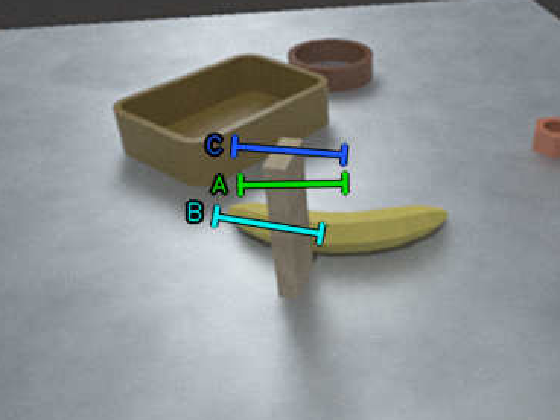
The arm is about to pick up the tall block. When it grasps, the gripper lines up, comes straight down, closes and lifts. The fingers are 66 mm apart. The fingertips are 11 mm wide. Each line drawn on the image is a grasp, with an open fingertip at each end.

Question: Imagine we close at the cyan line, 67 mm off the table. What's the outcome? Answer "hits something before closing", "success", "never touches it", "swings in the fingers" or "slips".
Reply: never touches it
